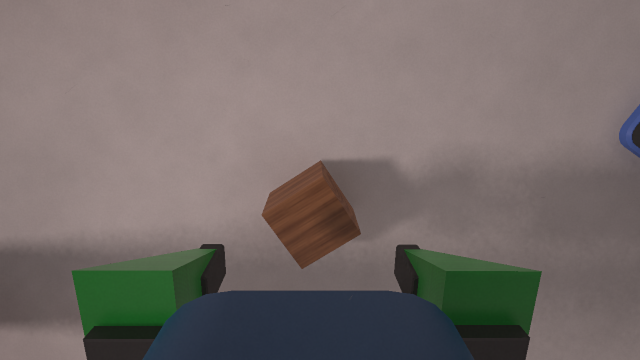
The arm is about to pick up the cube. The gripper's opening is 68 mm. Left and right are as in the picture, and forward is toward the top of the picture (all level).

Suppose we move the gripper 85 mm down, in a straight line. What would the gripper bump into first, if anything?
The table
